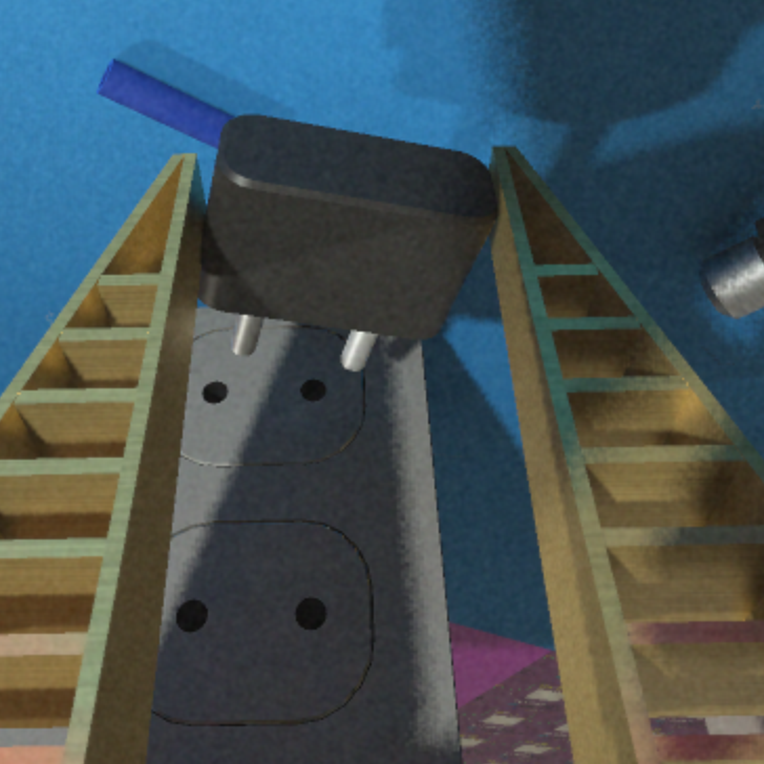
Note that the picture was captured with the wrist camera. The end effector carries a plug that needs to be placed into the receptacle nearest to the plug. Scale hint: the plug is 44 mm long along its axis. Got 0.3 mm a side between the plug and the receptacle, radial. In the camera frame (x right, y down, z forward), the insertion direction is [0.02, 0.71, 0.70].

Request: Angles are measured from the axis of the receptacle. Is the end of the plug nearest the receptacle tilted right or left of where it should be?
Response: left
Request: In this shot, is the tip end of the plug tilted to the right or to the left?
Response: It's tilted to the left.
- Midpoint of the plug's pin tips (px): [298, 355]
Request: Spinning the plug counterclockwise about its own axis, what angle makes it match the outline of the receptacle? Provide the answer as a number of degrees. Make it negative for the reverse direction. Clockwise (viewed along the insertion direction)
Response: 0
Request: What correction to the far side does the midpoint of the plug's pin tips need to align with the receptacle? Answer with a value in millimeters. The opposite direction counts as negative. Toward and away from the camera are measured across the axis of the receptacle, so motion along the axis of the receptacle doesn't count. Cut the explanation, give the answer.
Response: 8.0
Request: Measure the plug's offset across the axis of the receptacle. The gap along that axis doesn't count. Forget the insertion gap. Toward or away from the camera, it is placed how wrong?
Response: Too much toward the camera
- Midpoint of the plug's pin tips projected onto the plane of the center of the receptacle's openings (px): [304, 422]
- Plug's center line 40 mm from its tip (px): [356, 183]
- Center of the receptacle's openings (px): [264, 391]
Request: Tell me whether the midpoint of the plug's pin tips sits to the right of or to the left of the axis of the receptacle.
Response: Right
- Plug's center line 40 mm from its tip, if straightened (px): [282, 184]
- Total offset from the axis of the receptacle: 10.5 mm
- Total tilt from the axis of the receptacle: 15°
